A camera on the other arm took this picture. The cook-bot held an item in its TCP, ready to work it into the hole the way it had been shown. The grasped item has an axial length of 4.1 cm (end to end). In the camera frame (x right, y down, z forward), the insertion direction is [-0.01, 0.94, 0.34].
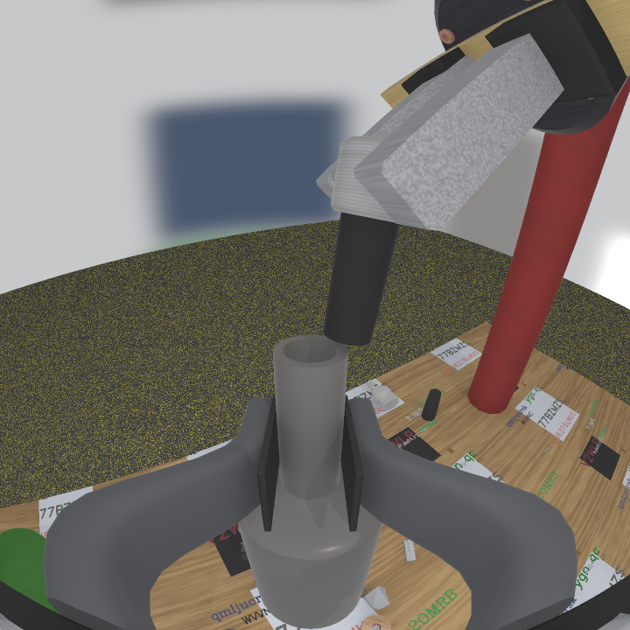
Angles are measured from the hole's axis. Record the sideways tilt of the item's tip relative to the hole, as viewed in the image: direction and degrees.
Left, 8.5°
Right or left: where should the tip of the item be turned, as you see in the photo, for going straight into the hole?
right
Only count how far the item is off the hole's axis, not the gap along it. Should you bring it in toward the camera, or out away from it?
In toward the camera
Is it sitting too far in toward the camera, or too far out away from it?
Too far out away from it
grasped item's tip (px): (347, 334)
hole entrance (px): (310, 349)
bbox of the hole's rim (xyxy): [282, 338, 338, 362]
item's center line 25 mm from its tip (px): (369, 222)
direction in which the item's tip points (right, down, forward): [-0.16, 0.93, 0.34]
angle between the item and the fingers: 36.1°
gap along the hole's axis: 3 mm
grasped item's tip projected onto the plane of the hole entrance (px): (346, 346)
